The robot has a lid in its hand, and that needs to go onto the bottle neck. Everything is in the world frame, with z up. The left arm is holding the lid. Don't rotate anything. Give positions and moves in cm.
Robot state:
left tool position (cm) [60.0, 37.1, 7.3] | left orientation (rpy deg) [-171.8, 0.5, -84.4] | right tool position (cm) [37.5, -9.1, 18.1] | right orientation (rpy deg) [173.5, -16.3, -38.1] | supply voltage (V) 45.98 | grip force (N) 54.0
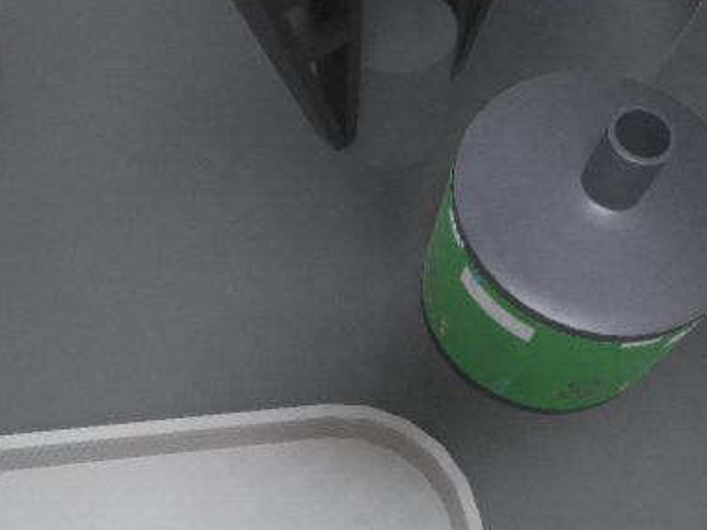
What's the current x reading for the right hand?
37.5
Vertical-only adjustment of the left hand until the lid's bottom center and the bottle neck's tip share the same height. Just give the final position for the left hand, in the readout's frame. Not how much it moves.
[60.0, 37.1, 6.1]
